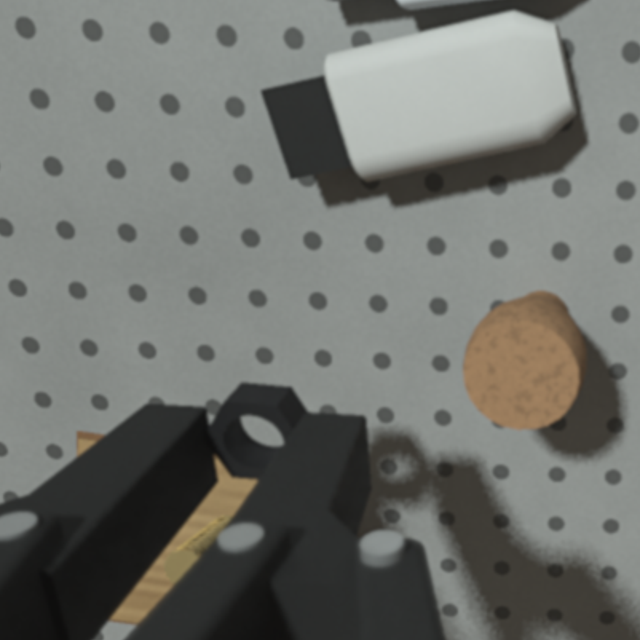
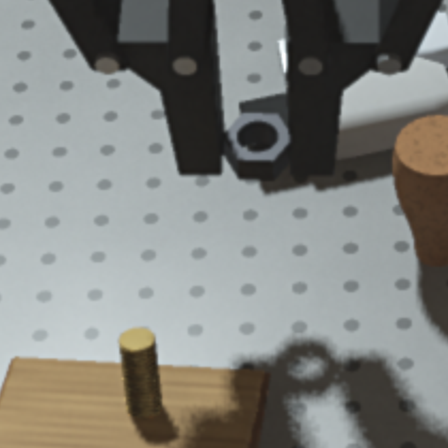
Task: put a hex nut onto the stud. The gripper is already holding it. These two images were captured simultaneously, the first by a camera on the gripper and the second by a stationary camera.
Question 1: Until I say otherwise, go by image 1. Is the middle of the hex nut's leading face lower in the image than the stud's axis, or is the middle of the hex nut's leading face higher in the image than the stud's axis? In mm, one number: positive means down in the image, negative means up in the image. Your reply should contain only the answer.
-33.0
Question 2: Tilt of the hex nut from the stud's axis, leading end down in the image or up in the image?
up
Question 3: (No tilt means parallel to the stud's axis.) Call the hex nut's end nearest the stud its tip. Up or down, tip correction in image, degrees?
Down 14°
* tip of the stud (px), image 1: (184, 569)
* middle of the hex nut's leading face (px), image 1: (270, 421)
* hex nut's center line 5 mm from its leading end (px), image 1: (258, 436)
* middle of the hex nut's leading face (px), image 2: (258, 158)
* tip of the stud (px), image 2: (136, 338)
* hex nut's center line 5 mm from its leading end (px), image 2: (257, 142)
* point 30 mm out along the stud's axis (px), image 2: (123, 219)
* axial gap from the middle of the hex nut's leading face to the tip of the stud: 20.5 mm
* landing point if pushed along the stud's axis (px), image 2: (263, 237)
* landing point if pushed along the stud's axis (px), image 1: (315, 394)
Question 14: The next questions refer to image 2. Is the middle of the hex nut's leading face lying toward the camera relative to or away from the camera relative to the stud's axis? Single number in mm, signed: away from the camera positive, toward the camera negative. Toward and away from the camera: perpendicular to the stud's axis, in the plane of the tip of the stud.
+31.4
